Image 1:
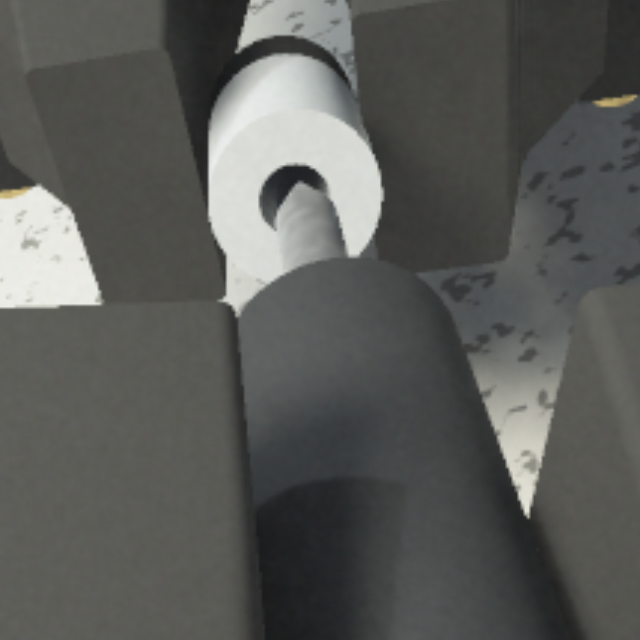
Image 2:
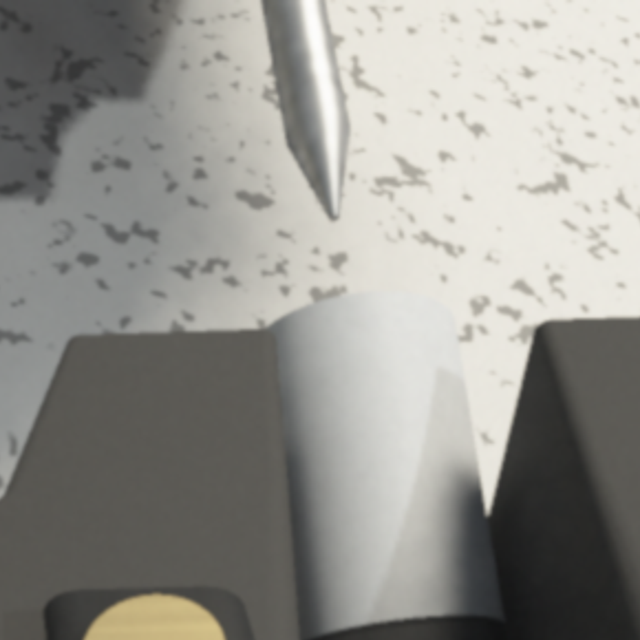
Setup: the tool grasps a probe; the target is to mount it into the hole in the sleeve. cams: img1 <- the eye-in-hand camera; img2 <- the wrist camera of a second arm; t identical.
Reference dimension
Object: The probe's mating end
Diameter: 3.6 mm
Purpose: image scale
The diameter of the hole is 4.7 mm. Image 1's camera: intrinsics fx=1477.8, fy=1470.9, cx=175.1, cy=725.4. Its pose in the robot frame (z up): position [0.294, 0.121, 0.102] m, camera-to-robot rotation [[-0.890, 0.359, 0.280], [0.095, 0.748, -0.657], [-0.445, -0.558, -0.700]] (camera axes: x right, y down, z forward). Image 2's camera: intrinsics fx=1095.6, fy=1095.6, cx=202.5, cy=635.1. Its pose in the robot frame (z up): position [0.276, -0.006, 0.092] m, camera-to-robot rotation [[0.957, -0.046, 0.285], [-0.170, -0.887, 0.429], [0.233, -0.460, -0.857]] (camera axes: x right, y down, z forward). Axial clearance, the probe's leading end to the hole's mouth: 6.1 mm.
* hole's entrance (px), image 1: (294, 200)
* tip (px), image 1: (299, 186)
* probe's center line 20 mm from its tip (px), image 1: (331, 332)
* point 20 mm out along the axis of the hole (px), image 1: (310, 306)
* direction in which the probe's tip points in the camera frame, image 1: [-0.02, -0.65, 0.76]
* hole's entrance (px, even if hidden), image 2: (350, 344)
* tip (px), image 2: (334, 218)
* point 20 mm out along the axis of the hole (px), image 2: (305, 28)
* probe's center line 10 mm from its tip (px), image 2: (305, 69)
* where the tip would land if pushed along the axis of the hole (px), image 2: (349, 322)
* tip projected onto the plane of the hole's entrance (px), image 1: (294, 159)

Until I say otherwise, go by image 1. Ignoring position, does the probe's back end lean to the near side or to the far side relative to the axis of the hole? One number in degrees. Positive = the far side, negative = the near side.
+5

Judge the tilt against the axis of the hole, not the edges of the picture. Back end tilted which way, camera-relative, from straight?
Away from the camera.

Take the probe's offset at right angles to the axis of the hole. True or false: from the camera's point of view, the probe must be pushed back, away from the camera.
True

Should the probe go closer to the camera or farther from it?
Farther

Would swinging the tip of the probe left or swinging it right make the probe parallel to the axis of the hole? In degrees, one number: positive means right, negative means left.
+1

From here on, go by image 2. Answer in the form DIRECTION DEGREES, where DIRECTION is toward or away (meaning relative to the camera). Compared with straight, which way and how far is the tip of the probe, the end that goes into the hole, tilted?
toward 5

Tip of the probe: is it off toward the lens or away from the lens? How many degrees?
Toward the lens, 5°
